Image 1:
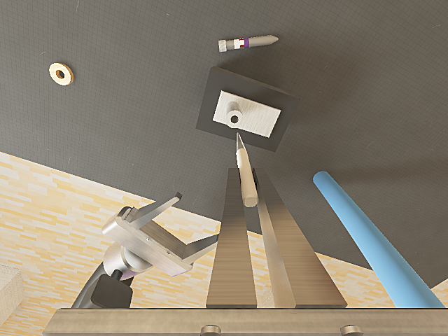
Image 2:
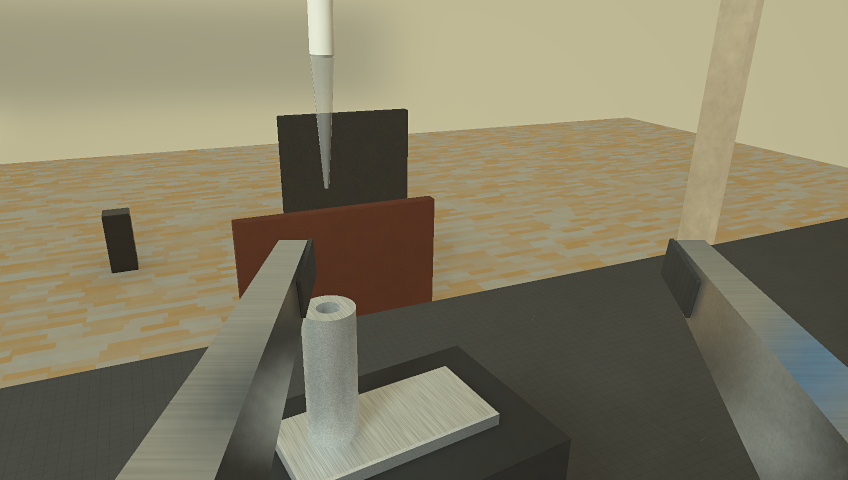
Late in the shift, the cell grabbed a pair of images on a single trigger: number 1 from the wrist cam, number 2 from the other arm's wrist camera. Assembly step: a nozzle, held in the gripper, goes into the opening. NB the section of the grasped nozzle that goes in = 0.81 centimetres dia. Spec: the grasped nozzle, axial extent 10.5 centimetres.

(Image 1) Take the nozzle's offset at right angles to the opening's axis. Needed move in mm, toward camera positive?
1.2 mm
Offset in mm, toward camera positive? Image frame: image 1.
-1.2 mm
